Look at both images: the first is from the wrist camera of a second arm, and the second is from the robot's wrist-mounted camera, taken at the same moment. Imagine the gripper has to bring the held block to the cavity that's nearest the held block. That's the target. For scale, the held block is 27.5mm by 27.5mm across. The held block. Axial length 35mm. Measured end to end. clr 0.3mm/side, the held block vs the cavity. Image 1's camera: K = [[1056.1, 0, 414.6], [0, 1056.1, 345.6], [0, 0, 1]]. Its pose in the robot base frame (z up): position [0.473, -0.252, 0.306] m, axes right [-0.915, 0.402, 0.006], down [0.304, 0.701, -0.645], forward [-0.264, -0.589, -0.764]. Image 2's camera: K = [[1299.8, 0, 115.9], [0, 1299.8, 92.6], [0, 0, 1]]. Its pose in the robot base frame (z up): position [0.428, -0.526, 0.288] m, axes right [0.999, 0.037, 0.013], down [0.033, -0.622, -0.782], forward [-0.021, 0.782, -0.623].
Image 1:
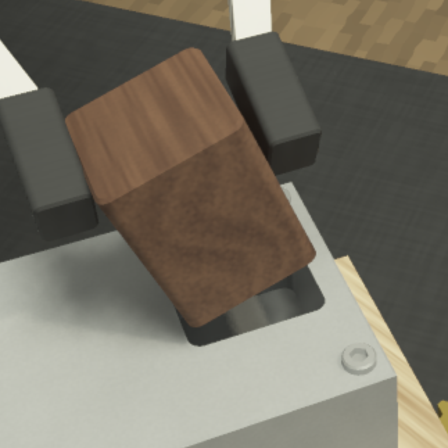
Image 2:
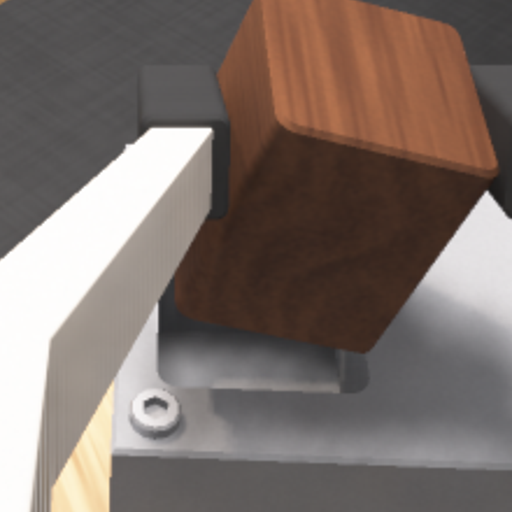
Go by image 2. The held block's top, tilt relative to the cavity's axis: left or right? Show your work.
Leading end at (266, 257)
30 mm back along its center line: (358, 102)
If it were straight, that would be at (288, 84)
The difference has a component of 72.2 px right
At about 8.33 px/mm, that's 72.2 / 8.33 = 8.7 mm
Its top leans asin(8.7 / 30) = 17° that way, so its leading end points left
Answer: Right
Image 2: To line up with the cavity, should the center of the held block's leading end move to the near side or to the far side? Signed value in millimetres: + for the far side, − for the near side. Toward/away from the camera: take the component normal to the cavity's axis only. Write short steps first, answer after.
Image 2: leading end at (266, 257), cavity at (258, 309)
Image 1: leading end at (233, 252), cavity at (239, 279)
Let g be the gap along the axis, d the offset away from image 2's camera, and s the offset to the right in image 2
s ≈ 0.2 mm
In image 2 it looks 7.0 mm out along the axis: 0.68 g + 0.74 d = 7.0
In image 1 it looks 5.4 mm out along the axis: 0.7 g - 0.71 d - 0.03 s = 5.4
Solving: g = 9.0 mm, d = 1.2 mm
Answer: -1.2
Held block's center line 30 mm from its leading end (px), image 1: (163, 142)
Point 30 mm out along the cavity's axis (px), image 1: (219, 164)
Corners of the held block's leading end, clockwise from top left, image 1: (156, 246), (269, 181), (317, 259), (195, 329)
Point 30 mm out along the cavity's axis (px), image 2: (278, 146)
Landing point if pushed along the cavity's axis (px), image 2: (261, 302)
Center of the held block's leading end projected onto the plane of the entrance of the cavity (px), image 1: (239, 284)
